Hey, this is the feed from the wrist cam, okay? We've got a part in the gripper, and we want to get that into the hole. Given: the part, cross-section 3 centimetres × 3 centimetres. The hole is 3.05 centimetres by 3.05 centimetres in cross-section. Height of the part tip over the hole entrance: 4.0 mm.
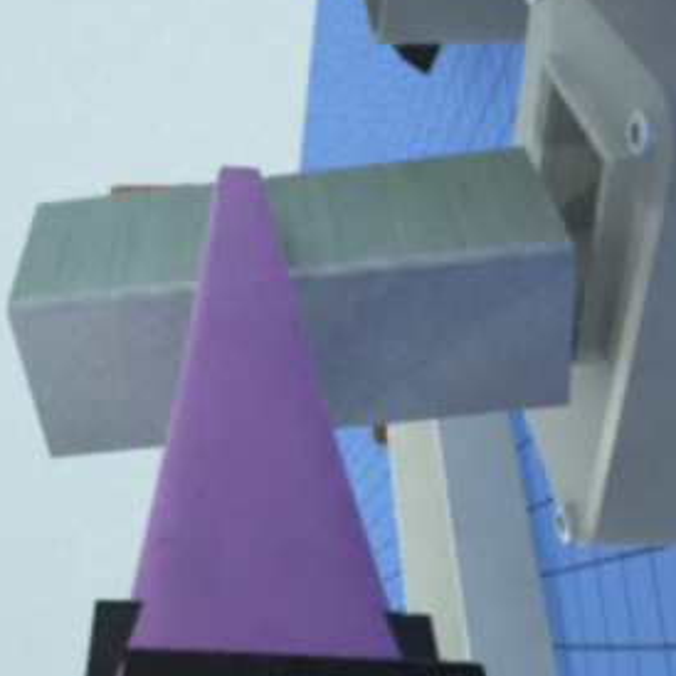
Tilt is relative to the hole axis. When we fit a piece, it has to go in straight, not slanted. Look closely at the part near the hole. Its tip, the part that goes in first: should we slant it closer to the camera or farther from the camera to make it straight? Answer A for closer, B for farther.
B
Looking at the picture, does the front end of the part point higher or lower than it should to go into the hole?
higher
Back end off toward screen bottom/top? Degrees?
Toward screen bottom, 5°
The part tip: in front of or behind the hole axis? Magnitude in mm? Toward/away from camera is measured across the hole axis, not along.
In front, 6.1 mm
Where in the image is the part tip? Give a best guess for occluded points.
(544, 271)
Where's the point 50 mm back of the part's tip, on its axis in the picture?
(222, 307)
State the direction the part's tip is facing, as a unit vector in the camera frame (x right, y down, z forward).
[0.99, -0.12, -0.07]
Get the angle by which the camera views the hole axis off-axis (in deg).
74°
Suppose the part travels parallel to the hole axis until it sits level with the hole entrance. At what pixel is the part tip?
(570, 271)
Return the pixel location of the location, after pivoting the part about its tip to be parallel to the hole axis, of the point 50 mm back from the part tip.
(219, 277)
